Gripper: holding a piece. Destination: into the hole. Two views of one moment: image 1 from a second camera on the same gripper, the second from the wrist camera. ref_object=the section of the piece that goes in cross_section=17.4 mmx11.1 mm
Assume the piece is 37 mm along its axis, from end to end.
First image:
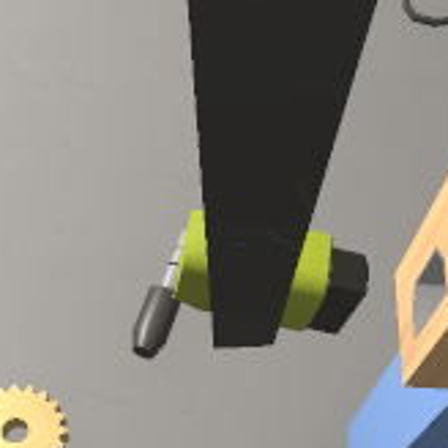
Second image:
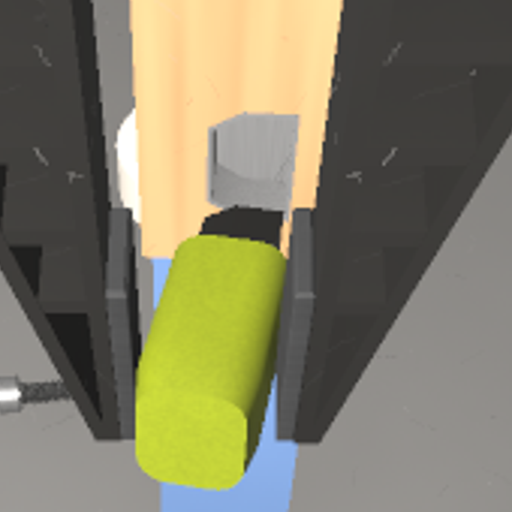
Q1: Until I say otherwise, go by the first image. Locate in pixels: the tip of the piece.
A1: (353, 292)
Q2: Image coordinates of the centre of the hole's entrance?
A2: (428, 290)
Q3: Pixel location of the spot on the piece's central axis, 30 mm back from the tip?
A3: (215, 262)
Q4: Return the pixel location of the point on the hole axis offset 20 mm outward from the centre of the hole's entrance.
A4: (333, 284)
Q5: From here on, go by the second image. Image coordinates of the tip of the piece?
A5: (240, 257)
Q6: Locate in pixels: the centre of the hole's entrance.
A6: (250, 168)
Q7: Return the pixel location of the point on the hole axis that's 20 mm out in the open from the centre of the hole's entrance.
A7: (239, 268)
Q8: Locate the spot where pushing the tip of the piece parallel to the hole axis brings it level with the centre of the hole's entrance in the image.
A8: (249, 183)
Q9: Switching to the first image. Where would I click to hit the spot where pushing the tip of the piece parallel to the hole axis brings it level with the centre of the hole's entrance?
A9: (423, 297)
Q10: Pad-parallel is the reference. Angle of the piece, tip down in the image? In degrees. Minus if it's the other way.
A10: 10
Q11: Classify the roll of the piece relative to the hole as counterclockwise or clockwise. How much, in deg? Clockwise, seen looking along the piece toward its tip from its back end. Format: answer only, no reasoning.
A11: 0°
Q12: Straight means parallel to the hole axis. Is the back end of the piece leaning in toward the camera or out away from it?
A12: toward
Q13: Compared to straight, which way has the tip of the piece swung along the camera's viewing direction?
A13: Away from the camera
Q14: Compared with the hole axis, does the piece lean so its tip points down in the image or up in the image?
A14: down
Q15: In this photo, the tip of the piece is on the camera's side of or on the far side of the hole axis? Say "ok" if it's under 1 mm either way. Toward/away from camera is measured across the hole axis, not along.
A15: far side
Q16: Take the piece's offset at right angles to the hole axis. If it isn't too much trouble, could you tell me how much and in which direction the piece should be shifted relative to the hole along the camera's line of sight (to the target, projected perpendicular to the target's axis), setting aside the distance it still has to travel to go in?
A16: 2.2 mm toward the camera
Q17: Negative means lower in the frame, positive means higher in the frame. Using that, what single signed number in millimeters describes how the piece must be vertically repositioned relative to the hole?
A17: +1.4 mm
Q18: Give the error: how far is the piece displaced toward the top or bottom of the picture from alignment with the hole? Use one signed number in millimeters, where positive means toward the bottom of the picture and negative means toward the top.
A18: +1.4 mm
